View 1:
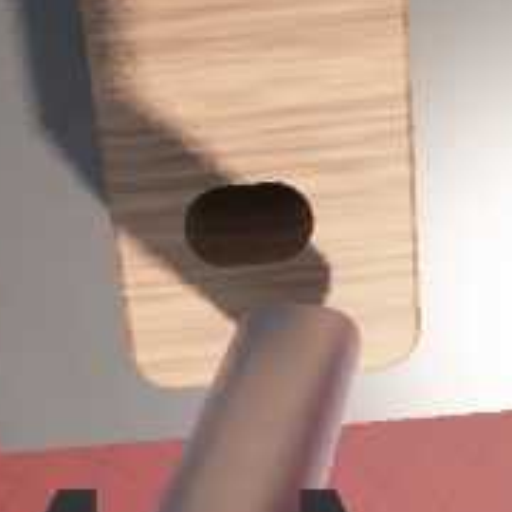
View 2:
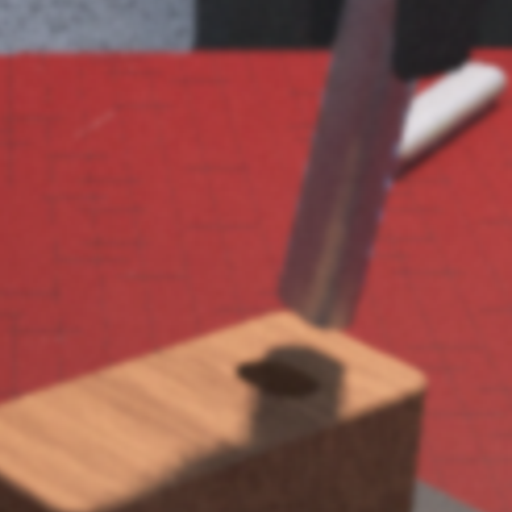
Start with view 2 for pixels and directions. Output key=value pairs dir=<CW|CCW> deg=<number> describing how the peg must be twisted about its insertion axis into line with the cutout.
dir=CCW deg=6

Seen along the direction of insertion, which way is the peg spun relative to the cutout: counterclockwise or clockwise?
It's spun clockwise.

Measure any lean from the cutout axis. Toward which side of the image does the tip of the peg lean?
Left

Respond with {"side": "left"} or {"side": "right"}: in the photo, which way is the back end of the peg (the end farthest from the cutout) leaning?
{"side": "right"}

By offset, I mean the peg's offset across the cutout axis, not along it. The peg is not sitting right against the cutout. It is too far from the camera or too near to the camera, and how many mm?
Too far from the camera, by 11.6 mm.

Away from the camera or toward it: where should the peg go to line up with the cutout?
Toward it

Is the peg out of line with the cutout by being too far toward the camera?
No

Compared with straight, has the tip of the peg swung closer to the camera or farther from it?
farther

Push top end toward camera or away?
away

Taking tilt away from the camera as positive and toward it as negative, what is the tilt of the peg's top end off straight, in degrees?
-8°

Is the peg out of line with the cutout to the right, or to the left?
right

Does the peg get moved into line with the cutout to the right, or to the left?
left
